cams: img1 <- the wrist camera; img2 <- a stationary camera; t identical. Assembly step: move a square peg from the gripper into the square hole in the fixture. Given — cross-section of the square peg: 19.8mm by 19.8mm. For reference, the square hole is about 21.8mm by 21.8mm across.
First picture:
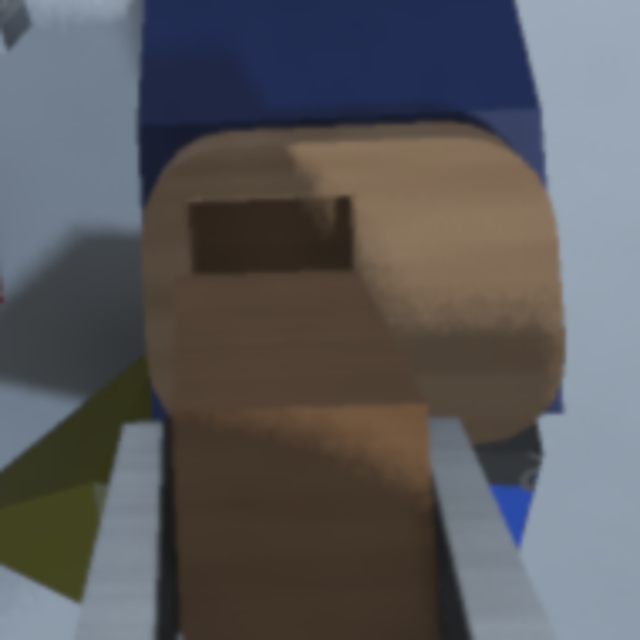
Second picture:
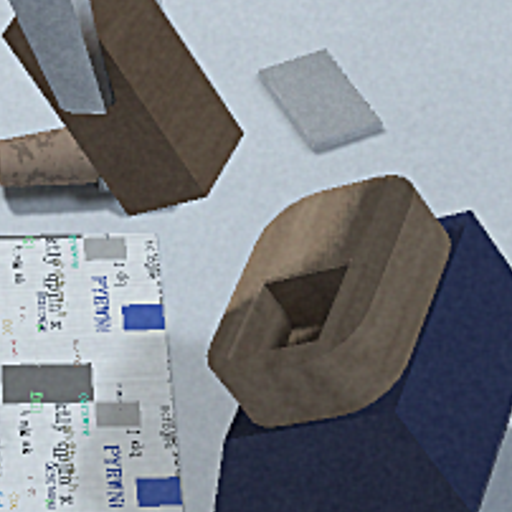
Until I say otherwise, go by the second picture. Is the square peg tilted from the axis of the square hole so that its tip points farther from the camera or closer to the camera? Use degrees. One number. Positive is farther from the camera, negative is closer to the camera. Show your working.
Tip at (186, 175)
30 mm back along its center line: (106, 58)
If it were straight, that would be at (102, 65)
The difference has a component of 3.1 px farther from the camera
At about 2.07 px/mm, that's 3.1 / 2.07 = 1.5 mm
Its back end leans asin(1.5 / 30) = 3° that way, so its tip points closer to the camera
So: -3

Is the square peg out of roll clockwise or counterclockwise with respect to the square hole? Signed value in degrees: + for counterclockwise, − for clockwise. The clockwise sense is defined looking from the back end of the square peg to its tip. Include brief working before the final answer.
Across its tip, its midline runs from (148, 185) to (225, 164)
Matched to the square hole, that would run from (147, 185) to (226, 164)
So it's rolled about 1° clockwise
So: -1
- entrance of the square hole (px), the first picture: (273, 282)
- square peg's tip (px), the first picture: (271, 366)
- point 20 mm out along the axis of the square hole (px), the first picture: (271, 321)
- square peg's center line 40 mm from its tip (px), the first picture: (299, 507)
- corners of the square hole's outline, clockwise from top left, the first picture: (187, 202), (350, 196), (361, 363), (197, 368)
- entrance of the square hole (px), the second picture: (288, 309)
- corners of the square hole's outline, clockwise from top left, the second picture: (262, 282), (348, 262), (316, 338), (229, 356)
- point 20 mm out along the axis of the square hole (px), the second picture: (237, 242)
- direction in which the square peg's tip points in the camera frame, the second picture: [0.57, 0.72, 0.40]
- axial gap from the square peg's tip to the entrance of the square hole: 39.0 mm
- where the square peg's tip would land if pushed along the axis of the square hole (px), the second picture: (288, 308)
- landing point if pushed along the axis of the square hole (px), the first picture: (275, 282)

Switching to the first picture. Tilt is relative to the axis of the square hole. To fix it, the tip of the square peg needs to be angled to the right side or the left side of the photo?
It needs to be angled to the right side.
